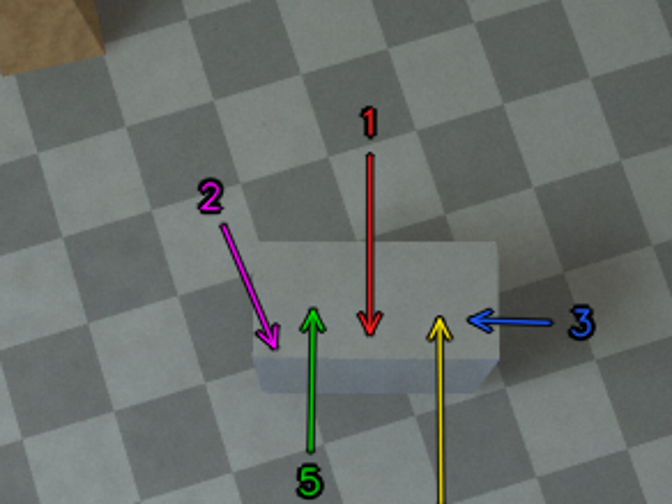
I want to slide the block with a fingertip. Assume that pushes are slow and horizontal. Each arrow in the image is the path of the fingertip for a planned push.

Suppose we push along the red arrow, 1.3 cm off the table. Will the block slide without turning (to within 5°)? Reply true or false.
true
